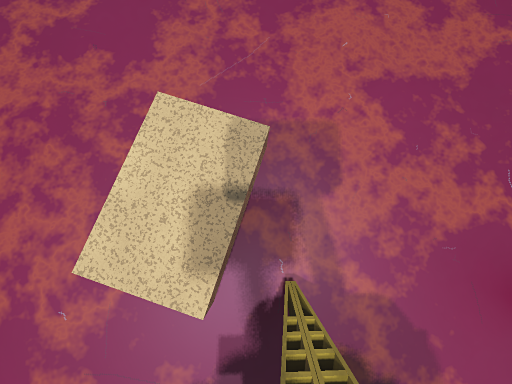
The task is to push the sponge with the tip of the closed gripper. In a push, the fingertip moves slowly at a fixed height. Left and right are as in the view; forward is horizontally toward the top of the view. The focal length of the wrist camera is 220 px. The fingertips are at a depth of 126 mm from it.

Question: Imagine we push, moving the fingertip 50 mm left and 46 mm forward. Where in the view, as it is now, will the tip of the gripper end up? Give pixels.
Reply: (205, 210)

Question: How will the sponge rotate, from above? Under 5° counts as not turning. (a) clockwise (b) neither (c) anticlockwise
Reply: b
